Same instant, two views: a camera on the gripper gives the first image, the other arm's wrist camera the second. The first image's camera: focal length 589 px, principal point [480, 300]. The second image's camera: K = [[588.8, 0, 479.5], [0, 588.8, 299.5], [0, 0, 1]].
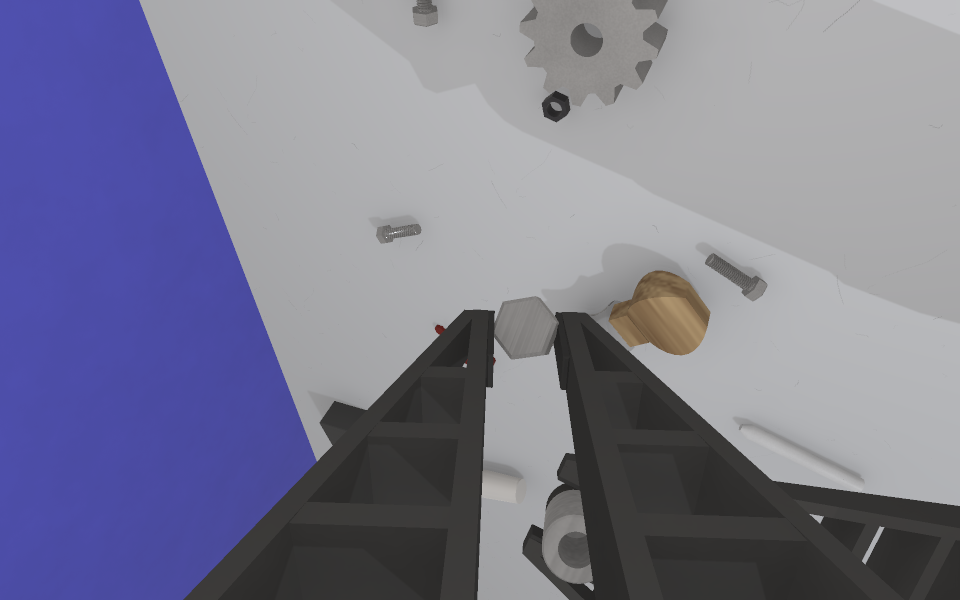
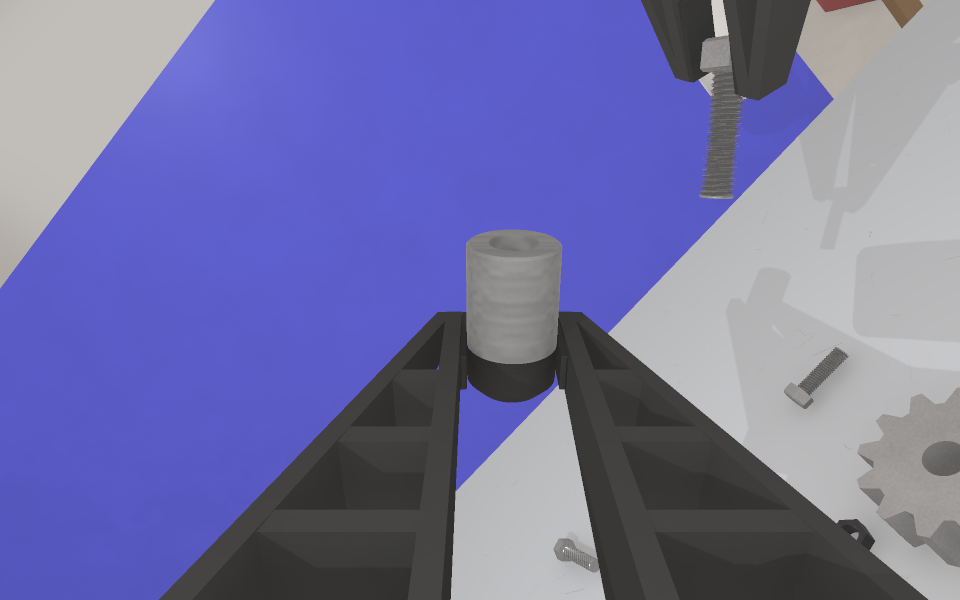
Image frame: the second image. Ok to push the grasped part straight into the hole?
Not yet. Tilt the grasped part's rear end 9 degrees closer to the camera, pivoting on its tip. Move the grasped part 30.7 mm left and 31.7 mm closer to the camera. Then guide it straight in.
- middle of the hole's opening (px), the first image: [576, 550]
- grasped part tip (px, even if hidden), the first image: [549, 331]
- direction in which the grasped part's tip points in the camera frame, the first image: [0.28, 0.07, 0.96]
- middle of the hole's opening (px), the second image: [514, 242]
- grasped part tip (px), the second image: [716, 197]
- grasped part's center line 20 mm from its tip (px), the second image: [729, 79]
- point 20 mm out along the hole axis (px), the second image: [517, 96]
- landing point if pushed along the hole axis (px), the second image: [715, 202]
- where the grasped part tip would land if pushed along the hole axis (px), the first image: [549, 331]
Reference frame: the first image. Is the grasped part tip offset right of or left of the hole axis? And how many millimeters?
left, 5.3 mm
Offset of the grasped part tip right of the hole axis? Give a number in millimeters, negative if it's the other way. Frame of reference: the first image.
-5.3
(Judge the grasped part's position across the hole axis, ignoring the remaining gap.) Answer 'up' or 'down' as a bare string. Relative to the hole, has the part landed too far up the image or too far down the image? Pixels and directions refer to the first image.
up
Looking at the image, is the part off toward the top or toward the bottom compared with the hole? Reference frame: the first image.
It's off toward the top of the image.
